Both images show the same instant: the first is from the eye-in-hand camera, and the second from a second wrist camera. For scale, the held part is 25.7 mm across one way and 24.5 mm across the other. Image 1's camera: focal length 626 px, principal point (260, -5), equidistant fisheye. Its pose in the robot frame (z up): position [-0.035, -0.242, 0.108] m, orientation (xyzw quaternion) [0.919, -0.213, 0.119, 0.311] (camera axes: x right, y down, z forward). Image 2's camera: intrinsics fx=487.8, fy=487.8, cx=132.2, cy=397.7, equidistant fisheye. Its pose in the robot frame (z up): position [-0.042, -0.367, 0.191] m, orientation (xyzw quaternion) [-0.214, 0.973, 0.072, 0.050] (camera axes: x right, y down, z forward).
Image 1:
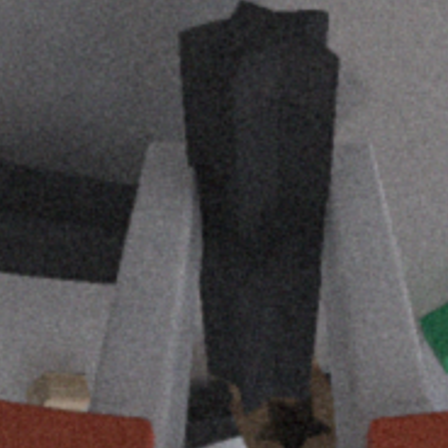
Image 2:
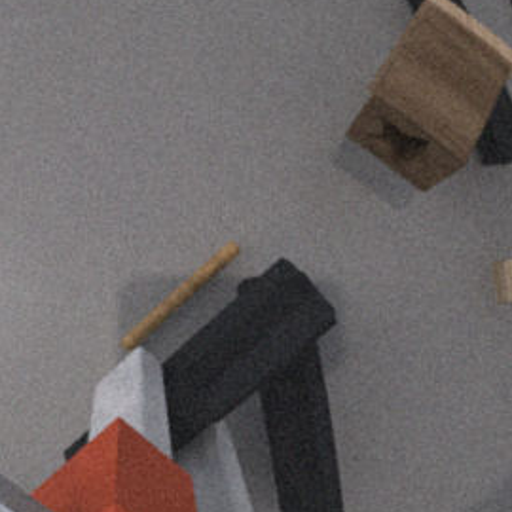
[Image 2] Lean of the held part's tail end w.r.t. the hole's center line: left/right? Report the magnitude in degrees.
left, 15 degrees
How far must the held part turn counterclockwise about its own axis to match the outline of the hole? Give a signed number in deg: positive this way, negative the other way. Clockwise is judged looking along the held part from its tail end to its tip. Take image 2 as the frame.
+20
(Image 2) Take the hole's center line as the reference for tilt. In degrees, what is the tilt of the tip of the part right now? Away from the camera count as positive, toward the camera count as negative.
-8°
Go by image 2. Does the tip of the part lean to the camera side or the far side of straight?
It leans to the camera side, by 8°.
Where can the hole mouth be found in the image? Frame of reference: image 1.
(291, 423)
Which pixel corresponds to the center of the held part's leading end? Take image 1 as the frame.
(262, 376)
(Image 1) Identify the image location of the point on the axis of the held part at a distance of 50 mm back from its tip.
(263, 245)
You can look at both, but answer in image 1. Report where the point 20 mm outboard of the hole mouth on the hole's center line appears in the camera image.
(283, 409)
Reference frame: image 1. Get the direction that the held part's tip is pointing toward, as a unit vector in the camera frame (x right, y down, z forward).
[0.00, 0.92, 0.39]
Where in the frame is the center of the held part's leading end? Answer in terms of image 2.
(314, 288)
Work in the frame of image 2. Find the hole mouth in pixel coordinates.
(402, 147)
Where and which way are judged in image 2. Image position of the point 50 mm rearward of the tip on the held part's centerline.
(188, 397)
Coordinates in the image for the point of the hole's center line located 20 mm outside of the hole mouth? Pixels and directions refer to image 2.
(374, 193)
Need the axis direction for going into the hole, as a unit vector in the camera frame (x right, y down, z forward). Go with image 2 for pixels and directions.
[0.55, -0.82, -0.17]
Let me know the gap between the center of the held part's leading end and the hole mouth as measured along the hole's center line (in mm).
56.5 mm
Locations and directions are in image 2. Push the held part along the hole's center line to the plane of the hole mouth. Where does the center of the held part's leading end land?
(401, 147)
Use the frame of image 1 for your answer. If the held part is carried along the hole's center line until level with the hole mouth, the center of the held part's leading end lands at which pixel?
(291, 423)
